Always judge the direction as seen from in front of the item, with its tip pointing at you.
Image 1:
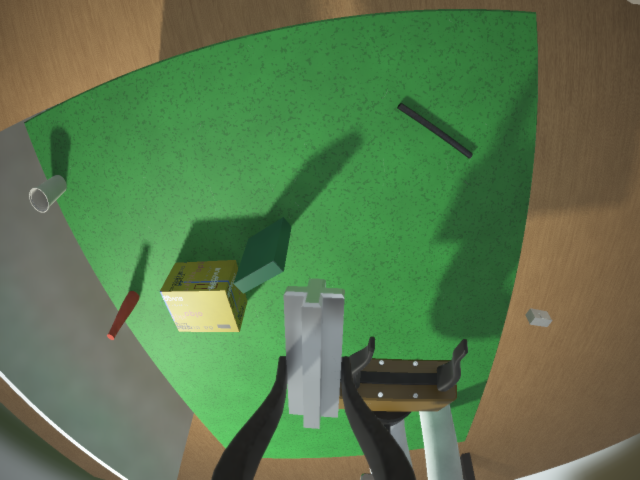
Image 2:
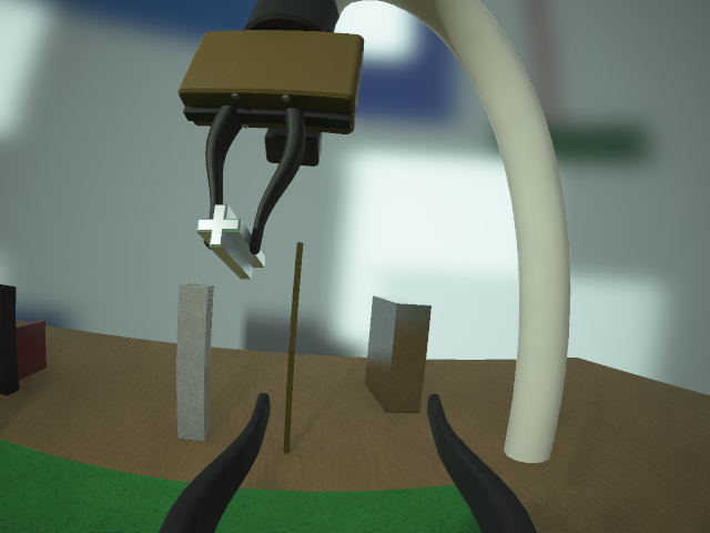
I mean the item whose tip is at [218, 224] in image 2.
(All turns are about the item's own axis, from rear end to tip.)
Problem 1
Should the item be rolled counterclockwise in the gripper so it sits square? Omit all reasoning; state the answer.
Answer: no

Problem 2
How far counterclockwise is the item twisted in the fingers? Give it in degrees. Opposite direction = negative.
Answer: +6
